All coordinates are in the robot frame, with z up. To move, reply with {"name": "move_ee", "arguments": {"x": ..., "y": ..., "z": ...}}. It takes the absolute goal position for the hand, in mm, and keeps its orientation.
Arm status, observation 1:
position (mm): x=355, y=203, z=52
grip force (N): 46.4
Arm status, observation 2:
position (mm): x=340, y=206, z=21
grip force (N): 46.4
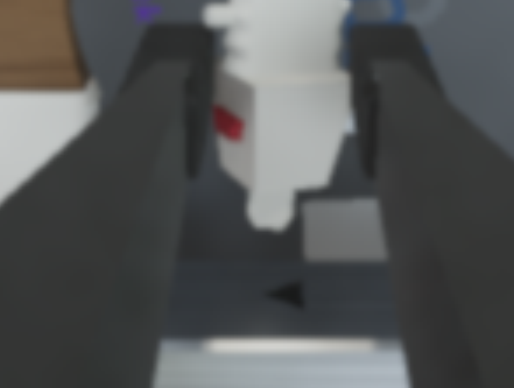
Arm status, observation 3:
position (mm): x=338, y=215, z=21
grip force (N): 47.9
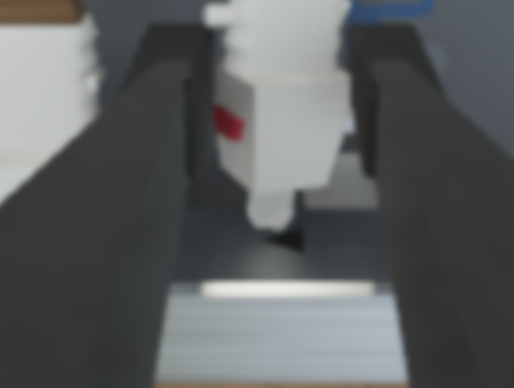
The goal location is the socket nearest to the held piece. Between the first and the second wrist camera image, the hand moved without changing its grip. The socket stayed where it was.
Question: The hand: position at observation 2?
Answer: x=340, y=206, z=21
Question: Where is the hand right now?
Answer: x=338, y=215, z=21
